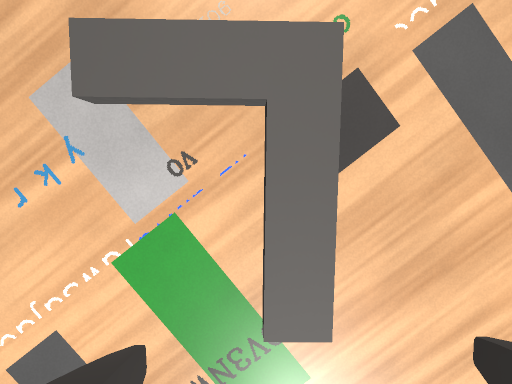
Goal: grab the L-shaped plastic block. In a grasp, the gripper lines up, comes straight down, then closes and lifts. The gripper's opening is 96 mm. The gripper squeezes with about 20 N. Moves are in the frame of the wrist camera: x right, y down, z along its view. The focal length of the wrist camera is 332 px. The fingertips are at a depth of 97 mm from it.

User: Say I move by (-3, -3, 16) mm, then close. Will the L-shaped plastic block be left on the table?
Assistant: No
